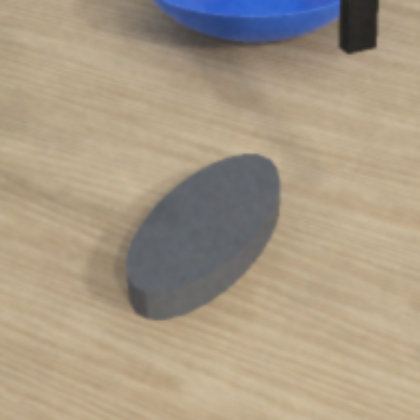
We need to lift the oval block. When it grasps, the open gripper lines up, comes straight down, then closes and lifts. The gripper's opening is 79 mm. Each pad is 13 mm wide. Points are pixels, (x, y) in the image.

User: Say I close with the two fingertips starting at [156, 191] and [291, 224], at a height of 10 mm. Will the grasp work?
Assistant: Yes
